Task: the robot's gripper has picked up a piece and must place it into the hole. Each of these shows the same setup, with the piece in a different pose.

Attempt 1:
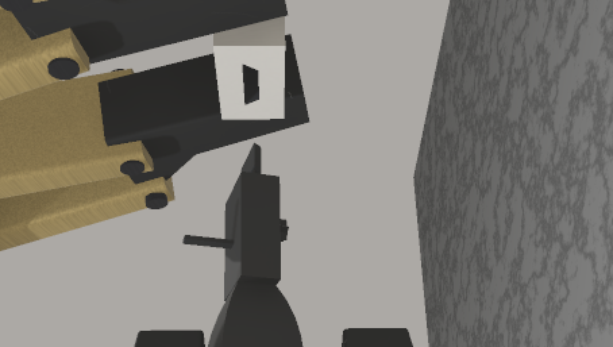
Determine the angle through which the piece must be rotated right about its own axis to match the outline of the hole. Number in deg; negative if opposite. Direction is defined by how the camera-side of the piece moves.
-16
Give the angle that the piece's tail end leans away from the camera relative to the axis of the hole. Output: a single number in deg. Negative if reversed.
0
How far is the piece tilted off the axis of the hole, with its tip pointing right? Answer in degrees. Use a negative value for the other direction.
0
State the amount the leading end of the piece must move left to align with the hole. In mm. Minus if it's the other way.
0.0
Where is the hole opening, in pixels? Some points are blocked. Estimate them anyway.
(251, 85)
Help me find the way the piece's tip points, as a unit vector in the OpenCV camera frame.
[-0.01, -0.95, 0.31]

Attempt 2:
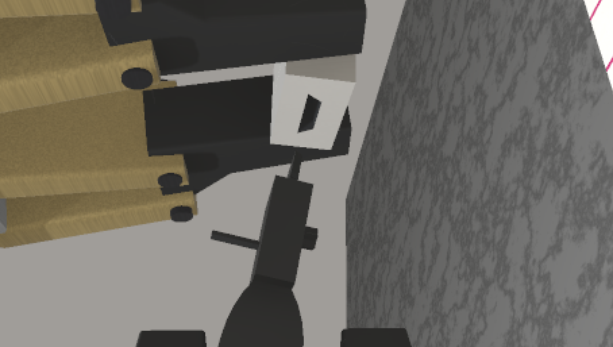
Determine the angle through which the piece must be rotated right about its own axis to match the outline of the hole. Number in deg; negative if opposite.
-1
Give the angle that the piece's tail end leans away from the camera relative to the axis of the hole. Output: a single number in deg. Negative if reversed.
-2
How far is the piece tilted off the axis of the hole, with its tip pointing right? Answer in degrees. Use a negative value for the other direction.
8
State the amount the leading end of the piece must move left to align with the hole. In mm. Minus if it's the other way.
-2.2
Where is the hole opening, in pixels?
(309, 115)
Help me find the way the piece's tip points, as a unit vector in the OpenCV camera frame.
[0.18, -0.92, 0.35]

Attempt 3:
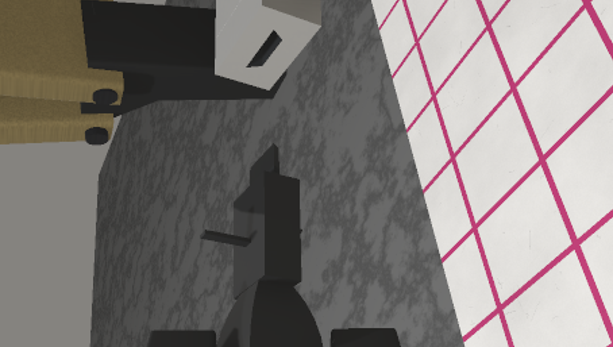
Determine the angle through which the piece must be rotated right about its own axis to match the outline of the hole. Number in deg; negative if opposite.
0
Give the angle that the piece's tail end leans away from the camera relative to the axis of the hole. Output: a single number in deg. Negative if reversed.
0
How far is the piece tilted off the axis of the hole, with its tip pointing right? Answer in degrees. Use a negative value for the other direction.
0
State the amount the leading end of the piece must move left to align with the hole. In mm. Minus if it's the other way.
-0.2
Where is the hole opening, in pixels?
(265, 51)
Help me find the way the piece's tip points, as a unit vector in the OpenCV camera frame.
[-0.01, -0.95, 0.31]

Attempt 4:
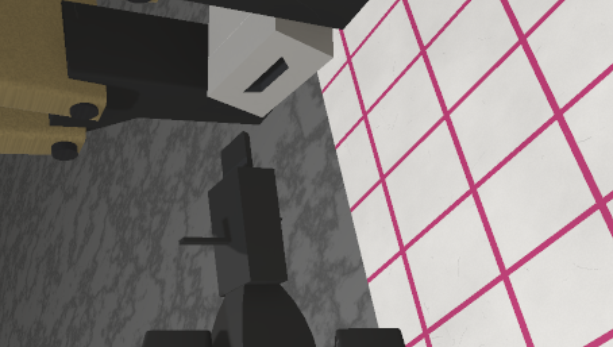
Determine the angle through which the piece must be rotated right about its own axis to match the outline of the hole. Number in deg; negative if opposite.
8
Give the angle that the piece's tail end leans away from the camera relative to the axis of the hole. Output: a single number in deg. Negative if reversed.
10
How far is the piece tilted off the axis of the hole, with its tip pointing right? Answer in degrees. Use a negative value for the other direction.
-6
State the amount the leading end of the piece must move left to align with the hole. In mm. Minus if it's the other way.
-5.1
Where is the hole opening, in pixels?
(268, 77)
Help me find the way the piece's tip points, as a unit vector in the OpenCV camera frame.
[-0.12, -0.98, 0.13]

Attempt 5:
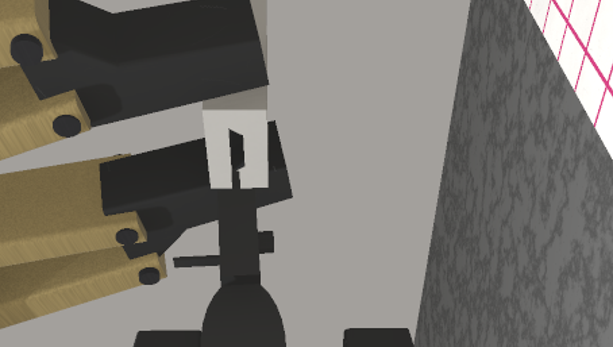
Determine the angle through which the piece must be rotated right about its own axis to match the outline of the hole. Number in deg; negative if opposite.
0
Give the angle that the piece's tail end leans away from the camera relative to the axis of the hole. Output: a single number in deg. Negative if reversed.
-1
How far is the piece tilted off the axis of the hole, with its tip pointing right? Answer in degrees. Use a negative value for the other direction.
-3
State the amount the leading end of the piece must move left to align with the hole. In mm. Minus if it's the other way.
0.0
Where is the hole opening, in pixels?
(237, 151)
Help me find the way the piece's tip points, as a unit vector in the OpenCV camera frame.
[-0.07, -0.85, 0.53]

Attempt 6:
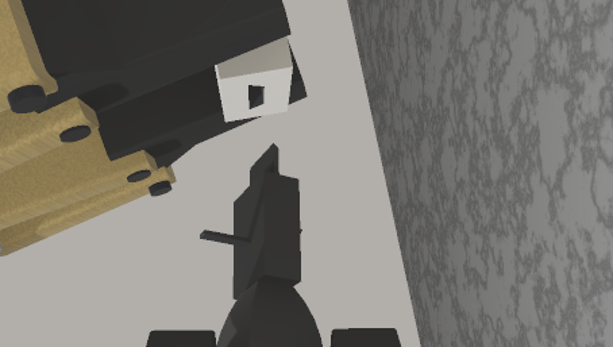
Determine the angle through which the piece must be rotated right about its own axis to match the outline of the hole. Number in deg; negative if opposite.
-26
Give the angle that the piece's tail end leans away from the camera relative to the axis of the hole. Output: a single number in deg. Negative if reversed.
-16
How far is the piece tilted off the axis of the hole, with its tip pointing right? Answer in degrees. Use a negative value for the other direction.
9
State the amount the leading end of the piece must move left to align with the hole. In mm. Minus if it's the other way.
-0.4
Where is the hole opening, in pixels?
(256, 96)
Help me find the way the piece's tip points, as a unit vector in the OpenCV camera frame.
[-0.01, -0.95, 0.31]

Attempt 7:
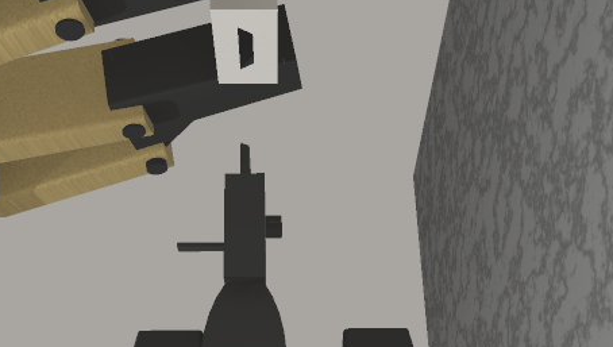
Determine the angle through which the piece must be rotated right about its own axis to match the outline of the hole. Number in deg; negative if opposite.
0
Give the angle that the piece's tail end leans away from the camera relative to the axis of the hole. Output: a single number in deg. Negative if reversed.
0
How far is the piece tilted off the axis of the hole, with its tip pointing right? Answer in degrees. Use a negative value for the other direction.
0
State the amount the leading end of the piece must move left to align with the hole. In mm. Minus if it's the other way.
0.0
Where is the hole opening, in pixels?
(246, 49)
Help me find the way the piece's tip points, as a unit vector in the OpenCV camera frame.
[-0.01, -0.95, 0.31]

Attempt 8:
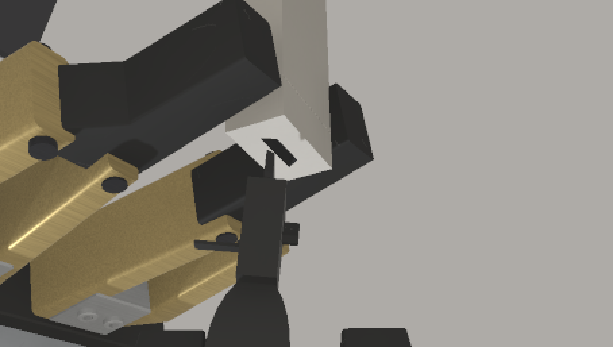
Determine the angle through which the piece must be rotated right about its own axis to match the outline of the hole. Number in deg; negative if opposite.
-27
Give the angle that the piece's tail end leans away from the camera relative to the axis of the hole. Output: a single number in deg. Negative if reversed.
-4
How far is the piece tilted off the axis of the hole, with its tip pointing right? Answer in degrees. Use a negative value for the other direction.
6
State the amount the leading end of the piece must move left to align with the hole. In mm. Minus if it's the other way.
-1.8
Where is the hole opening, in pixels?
(281, 151)
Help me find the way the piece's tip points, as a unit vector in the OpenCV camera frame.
[0.09, -0.92, 0.38]
